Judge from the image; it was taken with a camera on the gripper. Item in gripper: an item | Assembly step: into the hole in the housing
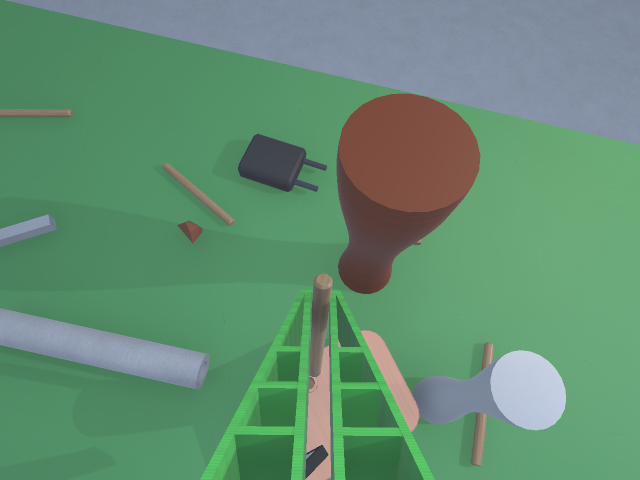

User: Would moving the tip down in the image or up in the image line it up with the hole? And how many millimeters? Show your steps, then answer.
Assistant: Tip at [314, 371], hole at [308, 382]
Gap along the axis ≈ 45.1 mm
Pushed straight in, it lands at [313, 379]
Its miss has a component of 3.7 px up in the image
Scale that way ≈ 1.95 px/mm
Offset = 3.7 / 1.95 = 1.9 mm
Answer: down, 1.9 mm

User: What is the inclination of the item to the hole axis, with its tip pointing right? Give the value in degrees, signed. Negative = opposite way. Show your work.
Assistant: Tip at [314, 371]
50 mm back along its center line: [319, 314]
If it were straight, that would be at [315, 356]
The difference has a component of 4.2 px right
At about 2.94 px/mm, that's 4.2 / 2.94 = 1.4 mm
Its tail end leans asin(1.4 / 50) = 2° that way, so its tip points left
Answer: -2

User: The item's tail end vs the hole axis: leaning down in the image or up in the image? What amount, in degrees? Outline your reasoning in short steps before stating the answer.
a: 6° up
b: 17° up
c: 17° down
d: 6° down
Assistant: Tip at [314, 371]
50 mm back along its center line: [319, 314]
If it were straight, that would be at [315, 356]
The difference has a component of 43.5 px up in the image
At about 2.97 px/mm, that's 43.5 / 2.97 = 14.6 mm
Its tail end leans asin(14.6 / 50) = 17° that way, so its tip points down in the image
Answer: b

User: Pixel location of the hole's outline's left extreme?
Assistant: [302, 382]

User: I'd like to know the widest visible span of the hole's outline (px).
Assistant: 13 px

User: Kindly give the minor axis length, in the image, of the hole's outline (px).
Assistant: 12 px

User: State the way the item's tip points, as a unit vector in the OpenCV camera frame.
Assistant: [-0.05, 0.64, 0.76]
